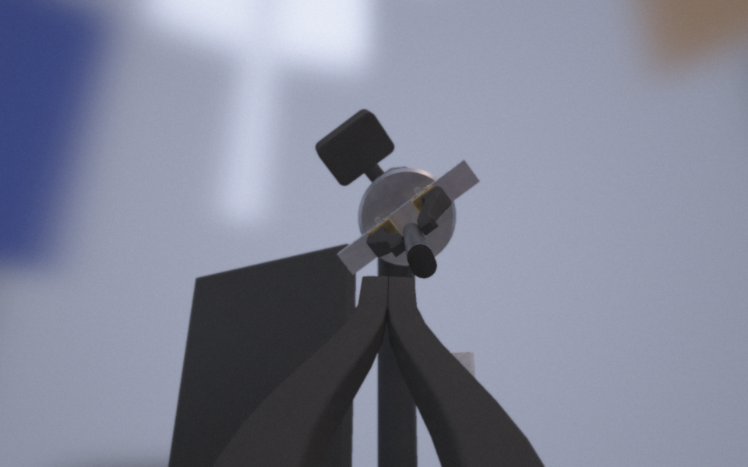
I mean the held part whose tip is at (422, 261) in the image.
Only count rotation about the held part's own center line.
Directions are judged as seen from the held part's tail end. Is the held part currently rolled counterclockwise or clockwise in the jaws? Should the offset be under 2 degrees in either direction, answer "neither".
counterclockwise
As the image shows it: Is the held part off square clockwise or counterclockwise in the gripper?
clockwise
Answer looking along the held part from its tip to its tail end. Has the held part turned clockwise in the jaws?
yes
